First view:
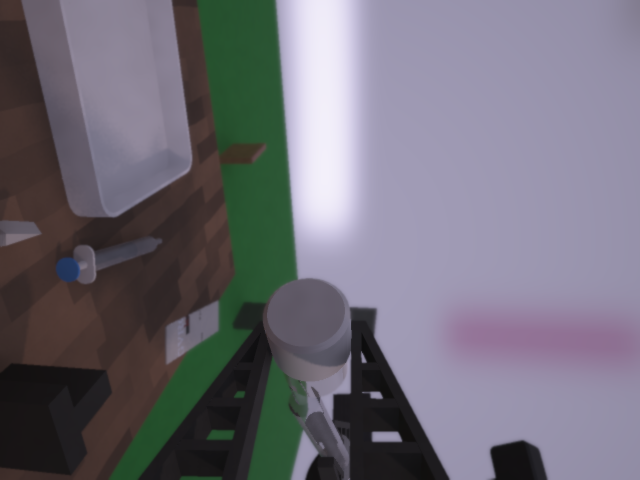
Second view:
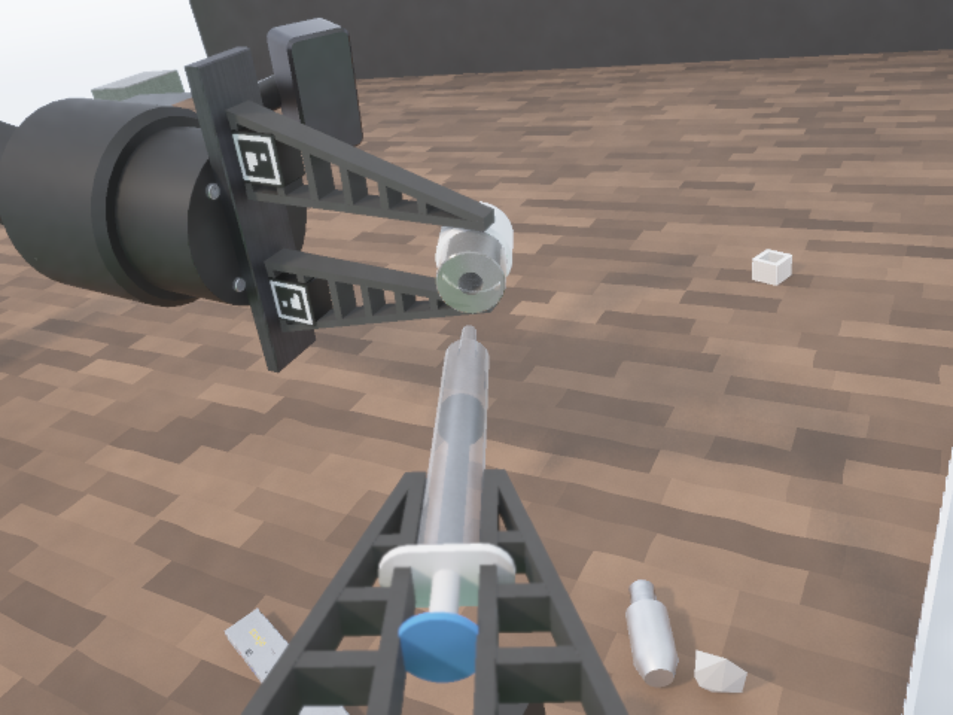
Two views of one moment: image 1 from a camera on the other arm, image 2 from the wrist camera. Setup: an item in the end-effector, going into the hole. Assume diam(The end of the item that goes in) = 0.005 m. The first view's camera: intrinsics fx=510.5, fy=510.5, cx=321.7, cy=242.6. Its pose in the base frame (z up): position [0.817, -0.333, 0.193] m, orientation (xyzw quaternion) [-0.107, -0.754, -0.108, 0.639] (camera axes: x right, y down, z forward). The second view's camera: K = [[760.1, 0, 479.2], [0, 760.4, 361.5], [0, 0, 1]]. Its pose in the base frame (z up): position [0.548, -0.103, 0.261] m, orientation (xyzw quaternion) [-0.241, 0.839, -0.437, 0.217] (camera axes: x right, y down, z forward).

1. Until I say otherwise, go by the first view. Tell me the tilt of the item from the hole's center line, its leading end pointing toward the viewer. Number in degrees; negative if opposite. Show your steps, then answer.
Leading end at (294, 384)
50 mm back along its center line: (321, 431)
If it were straight, that would be at (307, 435)
The difference has a component of 0.7 px away from the viewer
At about 2.46 px/mm, that's 0.7 / 2.46 = 0.3 mm
Its tail end leans asin(0.3 / 50) = 0° that way
=> 0
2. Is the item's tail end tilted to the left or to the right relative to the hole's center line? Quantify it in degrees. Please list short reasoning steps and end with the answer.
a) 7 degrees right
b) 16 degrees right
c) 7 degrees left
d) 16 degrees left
Leading end at (294, 384)
50 mm back along its center line: (321, 431)
If it were straight, that would be at (307, 435)
The difference has a component of 14.1 px to the right
At about 2.47 px/mm, that's 14.1 / 2.47 = 5.7 mm
Its tail end leans asin(5.7 / 50) = 7° that way, so its leading end points to the left
=> a
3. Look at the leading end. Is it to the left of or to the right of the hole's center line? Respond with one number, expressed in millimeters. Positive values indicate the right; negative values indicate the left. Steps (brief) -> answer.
Leading end at (294, 384), hole at (315, 366)
Gap along the axis ≈ 12.9 mm
Pushed straight in, it lands at (290, 366)
Its miss has a component of 25.0 px to the left
Scale that way ≈ 3.23 px/mm
Offset = 25.0 / 3.23 = 7.7 mm
=> -7.7
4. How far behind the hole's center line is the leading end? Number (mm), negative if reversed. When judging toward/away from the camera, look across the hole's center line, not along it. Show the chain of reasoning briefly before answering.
The first view: leading end at (294, 384), hole at (315, 366)
The second view: leading end at (469, 331), hole at (470, 283)
Let g be the gap along the axis, d the offset away from the first view's camera, and s the offset to the right in the first view
s ≈ -7.7 mm
In the first view it looks 4.3 mm out along the axis: 0.44 g - 0.9 d - 0.05 s = 4.3
In the second view it looks 13.1 mm out along the axis: 0.49 g + 0.05 d - 0.87 s = 13.1
Solving: g = 12.9 mm, d = 1.9 mm
=> 1.9
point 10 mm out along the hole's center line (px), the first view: (317, 380)
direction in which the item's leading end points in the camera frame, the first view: [-0.18, -0.60, -0.78]
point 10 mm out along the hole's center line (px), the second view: (468, 301)
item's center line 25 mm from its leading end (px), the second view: (465, 376)
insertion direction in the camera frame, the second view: [0.06, -0.57, 0.82]
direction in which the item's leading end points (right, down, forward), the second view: [0.03, -0.48, 0.88]
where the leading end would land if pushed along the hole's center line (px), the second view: (472, 307)
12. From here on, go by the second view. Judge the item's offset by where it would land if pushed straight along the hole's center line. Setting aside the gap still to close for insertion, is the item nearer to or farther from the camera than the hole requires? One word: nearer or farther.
farther
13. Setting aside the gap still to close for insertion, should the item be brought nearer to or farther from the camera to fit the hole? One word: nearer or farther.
nearer
